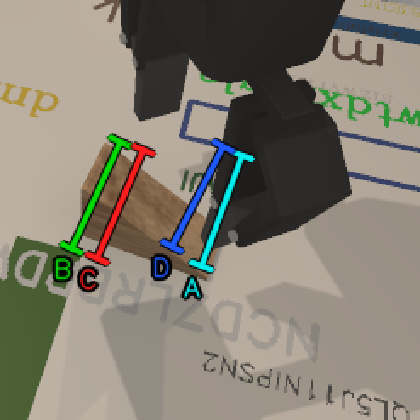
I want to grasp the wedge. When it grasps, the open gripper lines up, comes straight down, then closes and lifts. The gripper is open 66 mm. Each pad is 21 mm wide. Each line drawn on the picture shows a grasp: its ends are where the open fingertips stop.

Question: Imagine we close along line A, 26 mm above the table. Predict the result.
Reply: The fingers miss it, and close on air.
